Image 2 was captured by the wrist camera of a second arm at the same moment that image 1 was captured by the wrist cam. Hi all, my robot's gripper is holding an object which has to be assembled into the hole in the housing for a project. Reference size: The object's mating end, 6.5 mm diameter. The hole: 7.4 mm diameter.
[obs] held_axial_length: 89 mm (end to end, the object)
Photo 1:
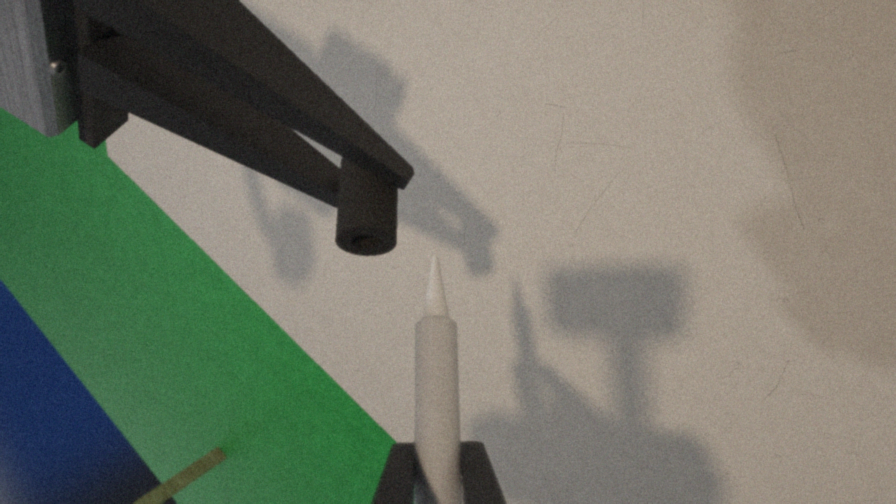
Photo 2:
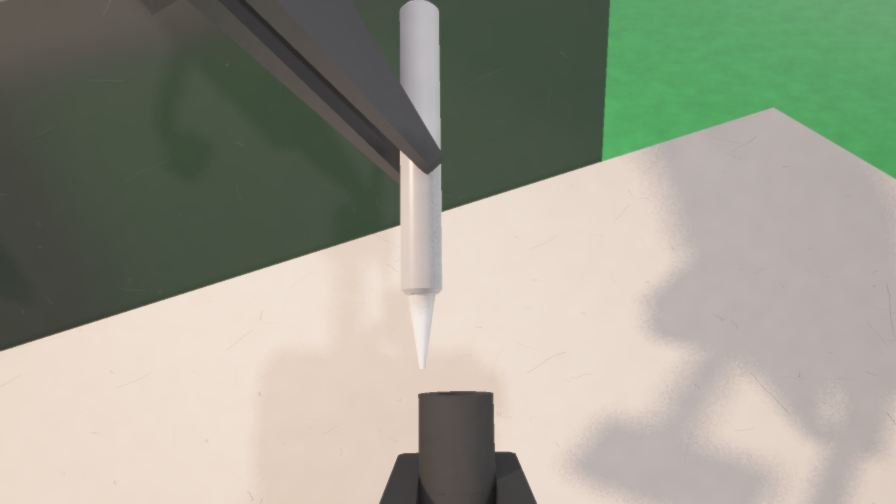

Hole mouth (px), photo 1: (366, 242)
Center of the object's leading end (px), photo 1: (435, 256)
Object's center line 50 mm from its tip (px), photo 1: (438, 468)
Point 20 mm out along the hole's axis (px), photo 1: (362, 316)
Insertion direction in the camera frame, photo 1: [-0.02, -0.88, 0.47]
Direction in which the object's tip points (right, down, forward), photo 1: [-0.02, -0.88, 0.47]
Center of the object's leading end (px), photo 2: (422, 368)
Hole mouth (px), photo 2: (455, 393)
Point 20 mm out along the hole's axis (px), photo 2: (454, 295)
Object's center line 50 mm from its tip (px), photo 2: (420, 158)
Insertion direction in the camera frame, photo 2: [0.02, 0.99, -0.15]
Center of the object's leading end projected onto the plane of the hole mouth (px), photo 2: (422, 389)
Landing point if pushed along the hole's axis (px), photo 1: (435, 239)

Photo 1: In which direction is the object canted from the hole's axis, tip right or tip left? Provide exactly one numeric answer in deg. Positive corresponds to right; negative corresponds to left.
0

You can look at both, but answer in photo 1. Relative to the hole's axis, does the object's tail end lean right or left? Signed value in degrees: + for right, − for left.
0

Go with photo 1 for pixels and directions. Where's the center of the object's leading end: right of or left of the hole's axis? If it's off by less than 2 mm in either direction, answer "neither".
Right

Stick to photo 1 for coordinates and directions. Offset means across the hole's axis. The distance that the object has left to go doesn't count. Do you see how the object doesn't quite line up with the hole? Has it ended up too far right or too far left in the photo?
It's ended up too far right.

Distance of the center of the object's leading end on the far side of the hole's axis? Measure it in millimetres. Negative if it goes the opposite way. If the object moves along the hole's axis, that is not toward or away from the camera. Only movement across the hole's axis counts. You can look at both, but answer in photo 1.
-2

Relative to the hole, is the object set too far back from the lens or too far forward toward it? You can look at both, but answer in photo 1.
Too far forward toward the lens, 2 mm.
